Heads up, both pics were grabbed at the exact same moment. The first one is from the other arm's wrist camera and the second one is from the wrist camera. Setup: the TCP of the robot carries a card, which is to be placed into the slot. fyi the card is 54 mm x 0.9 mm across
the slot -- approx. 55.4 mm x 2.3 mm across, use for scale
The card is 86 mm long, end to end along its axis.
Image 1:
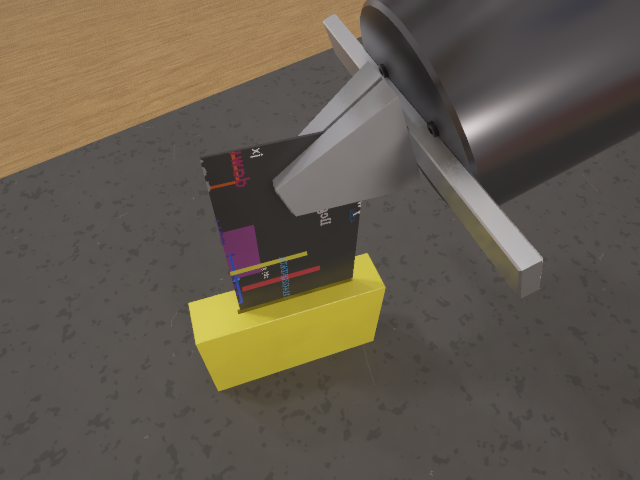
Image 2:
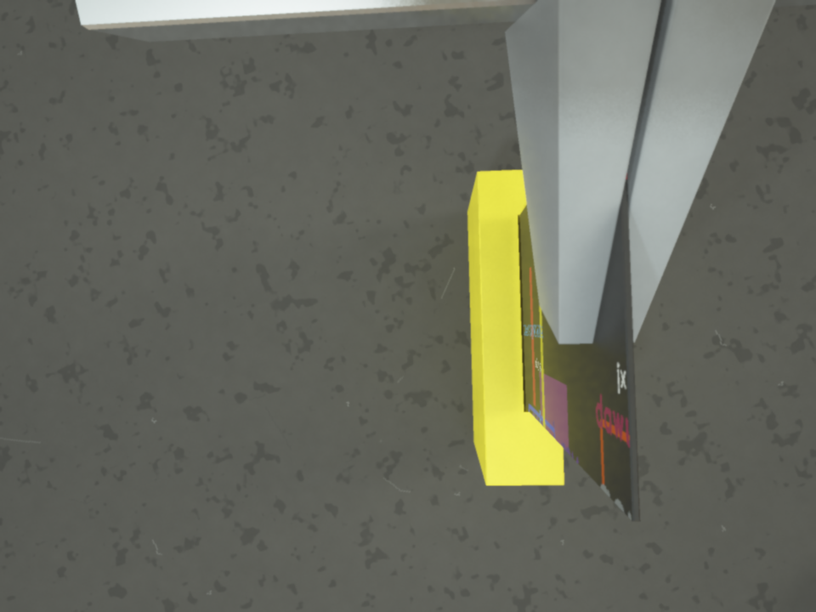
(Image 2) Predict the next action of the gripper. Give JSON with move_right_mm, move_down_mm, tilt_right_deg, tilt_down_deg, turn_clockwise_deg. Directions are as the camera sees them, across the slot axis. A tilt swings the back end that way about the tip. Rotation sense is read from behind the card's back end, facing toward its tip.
{"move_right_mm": 0.2, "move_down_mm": 0.5, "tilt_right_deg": 1, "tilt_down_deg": 0, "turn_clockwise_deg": 0}
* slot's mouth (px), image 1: (296, 294)
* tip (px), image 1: (297, 292)
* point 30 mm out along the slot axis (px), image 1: (294, 255)
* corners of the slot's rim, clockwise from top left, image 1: (237, 309), (351, 276), (353, 280), (238, 314)
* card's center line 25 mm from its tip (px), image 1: (295, 259)
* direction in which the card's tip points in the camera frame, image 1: [0.00, 0.64, 0.77]
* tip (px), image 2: (524, 310)
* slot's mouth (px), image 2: (524, 312)
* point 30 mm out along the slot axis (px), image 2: (545, 309)
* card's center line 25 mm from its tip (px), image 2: (540, 308)
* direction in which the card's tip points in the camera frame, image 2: [0.07, 0.03, 1.00]
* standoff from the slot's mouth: 1.0 mm
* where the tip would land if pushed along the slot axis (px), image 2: (523, 310)
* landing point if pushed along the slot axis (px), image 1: (297, 294)
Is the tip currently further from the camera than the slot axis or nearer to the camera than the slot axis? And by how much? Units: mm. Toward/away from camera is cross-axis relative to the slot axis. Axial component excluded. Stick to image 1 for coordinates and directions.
0.3 mm further
